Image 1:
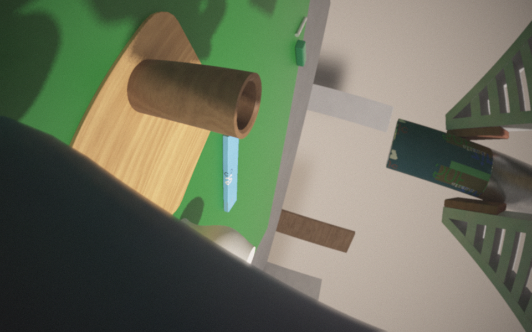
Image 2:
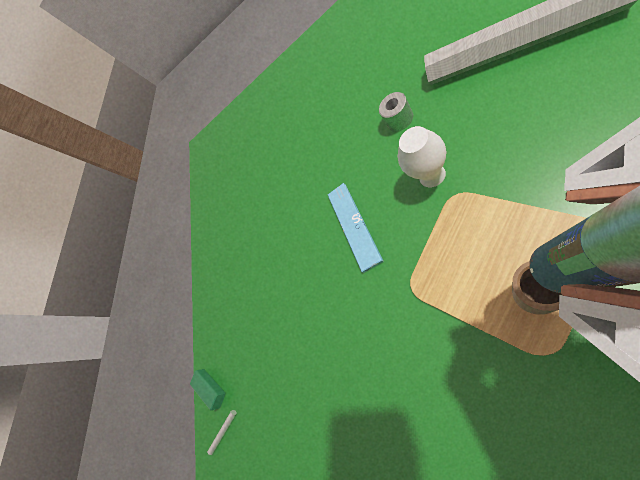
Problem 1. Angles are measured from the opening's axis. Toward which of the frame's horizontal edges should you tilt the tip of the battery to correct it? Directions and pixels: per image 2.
Toward the bottom edge
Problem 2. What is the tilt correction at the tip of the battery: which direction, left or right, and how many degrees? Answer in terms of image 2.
Right, 13°
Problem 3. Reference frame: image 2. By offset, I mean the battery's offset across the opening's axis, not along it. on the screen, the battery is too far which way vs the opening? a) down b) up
a
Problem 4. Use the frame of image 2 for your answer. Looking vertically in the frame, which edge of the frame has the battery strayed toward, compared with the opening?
The bottom edge
